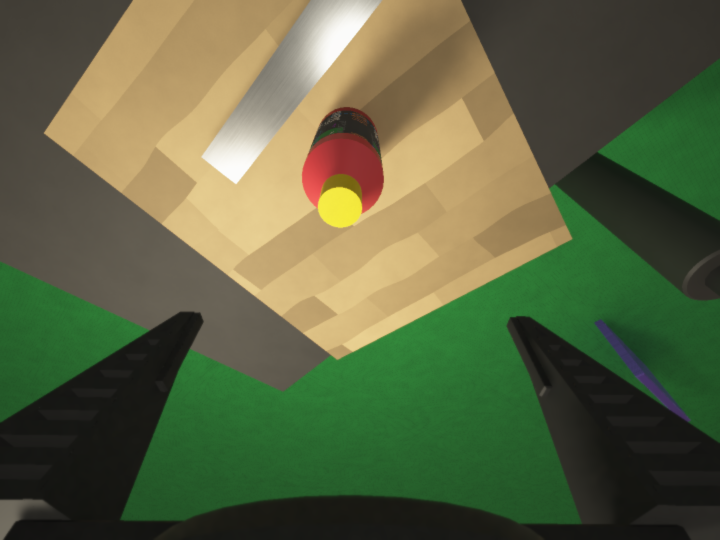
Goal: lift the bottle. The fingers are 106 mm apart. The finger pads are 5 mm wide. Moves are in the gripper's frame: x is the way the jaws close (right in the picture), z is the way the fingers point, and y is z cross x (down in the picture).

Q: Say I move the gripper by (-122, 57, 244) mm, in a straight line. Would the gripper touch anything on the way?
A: Yes

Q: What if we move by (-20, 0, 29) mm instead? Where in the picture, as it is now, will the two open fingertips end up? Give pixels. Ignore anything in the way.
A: (181, 265) and (436, 269)

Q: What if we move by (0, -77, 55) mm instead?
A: (204, 38) and (514, 45)

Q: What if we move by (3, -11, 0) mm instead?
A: (203, 292) and (526, 297)

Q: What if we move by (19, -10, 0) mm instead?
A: (251, 295) and (571, 300)

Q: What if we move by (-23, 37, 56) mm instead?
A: (217, 291) and (411, 294)

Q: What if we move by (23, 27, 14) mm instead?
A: (285, 338) and (531, 341)

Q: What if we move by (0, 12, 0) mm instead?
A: (211, 339) and (498, 343)

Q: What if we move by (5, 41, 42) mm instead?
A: (263, 315) and (465, 318)
